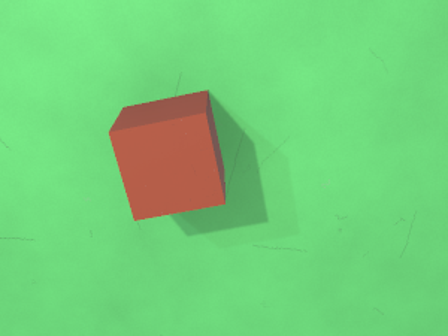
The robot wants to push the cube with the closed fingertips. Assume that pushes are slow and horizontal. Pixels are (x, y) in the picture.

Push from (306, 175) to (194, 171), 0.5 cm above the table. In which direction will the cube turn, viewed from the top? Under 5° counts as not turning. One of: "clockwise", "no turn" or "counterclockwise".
clockwise
